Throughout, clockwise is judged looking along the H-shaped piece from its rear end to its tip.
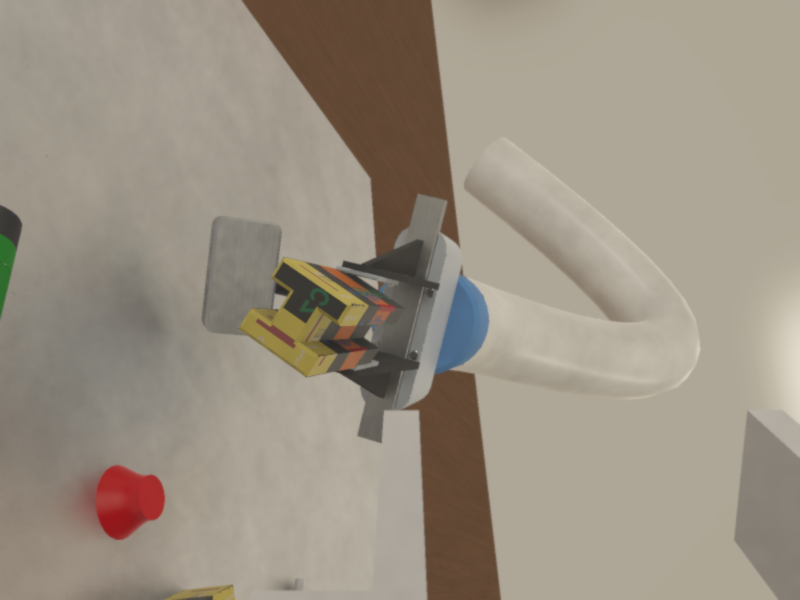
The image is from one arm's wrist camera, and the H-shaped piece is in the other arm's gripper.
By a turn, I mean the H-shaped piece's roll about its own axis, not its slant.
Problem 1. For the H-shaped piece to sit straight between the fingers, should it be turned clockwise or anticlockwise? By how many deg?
Clockwise, 19°
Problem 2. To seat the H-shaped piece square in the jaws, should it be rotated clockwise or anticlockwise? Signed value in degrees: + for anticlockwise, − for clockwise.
-19
